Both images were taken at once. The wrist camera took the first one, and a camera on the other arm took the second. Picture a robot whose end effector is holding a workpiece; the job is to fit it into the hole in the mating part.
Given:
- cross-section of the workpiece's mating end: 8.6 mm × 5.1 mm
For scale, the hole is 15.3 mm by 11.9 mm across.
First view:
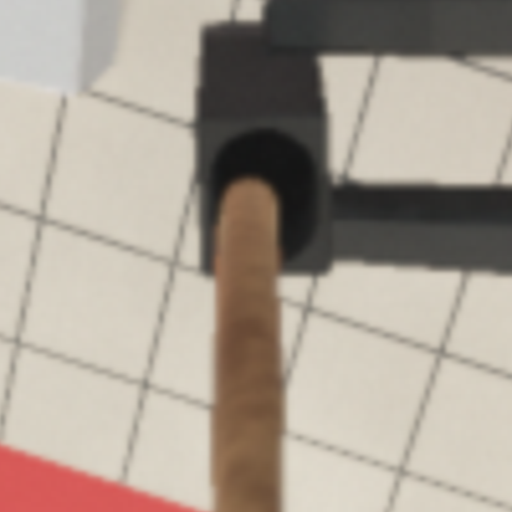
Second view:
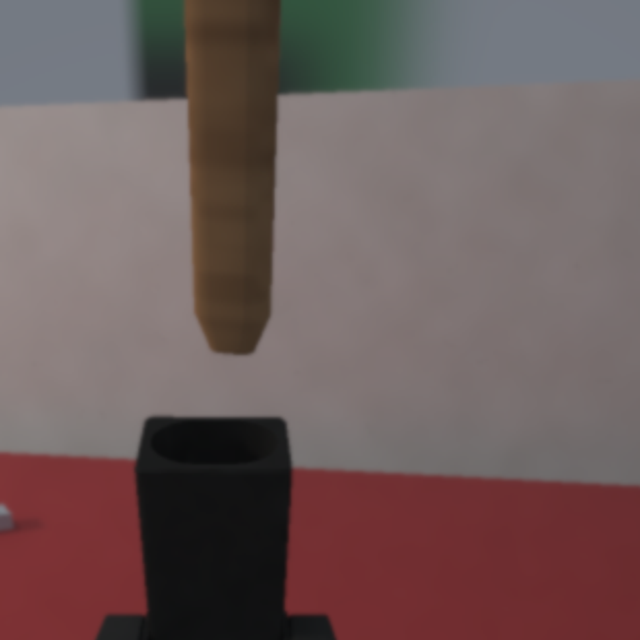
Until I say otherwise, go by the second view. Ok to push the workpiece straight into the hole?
No. Twist the workpiece 15° counterclockwise, as seen from its tail end. Then guide it straight in.
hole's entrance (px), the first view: (264, 198)
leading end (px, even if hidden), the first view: (245, 209)
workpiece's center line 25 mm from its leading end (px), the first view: (246, 294)
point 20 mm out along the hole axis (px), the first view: (266, 260)
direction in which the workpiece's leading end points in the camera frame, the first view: [-0.05, -0.50, 0.87]
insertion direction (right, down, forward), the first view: [-0.05, -0.50, 0.87]
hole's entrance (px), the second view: (214, 441)
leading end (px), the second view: (232, 349)
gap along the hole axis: 10.3 mm
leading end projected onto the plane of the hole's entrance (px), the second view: (232, 433)
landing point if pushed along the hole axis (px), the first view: (245, 179)
